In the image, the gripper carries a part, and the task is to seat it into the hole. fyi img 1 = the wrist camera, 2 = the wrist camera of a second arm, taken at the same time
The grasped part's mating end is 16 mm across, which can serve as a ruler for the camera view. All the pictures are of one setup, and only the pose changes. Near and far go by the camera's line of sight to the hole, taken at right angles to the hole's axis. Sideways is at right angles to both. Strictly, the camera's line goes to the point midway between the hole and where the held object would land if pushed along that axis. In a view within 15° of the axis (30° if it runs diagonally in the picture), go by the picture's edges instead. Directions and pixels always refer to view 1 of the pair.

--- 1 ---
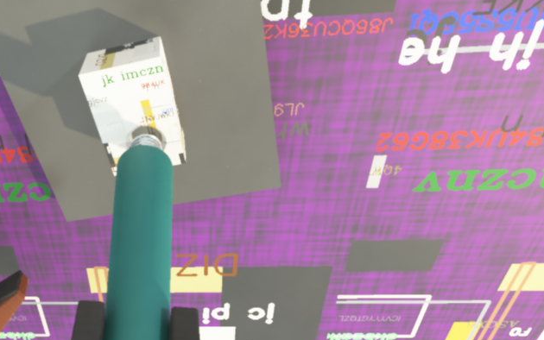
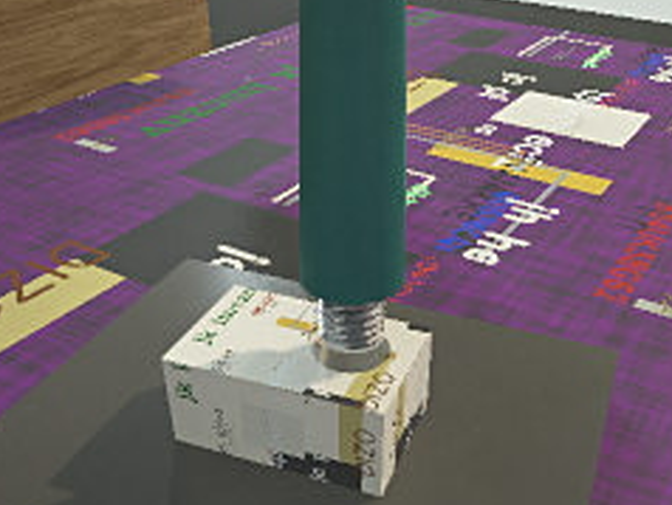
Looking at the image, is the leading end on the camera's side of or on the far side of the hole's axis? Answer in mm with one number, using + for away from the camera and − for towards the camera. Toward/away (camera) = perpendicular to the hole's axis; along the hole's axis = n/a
0.1
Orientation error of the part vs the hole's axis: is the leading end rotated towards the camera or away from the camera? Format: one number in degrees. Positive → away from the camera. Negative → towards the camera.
0
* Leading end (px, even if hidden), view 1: [145, 147]

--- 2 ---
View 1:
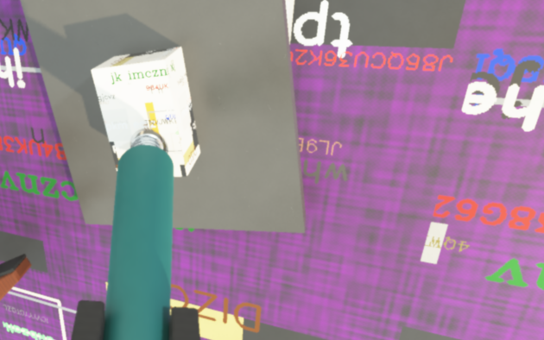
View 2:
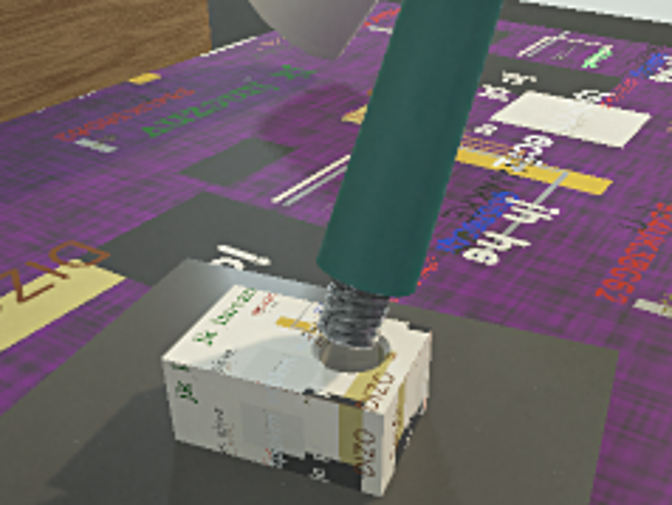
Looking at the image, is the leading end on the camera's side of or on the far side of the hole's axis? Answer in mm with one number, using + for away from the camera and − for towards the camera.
-1.5
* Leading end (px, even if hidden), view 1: [146, 147]
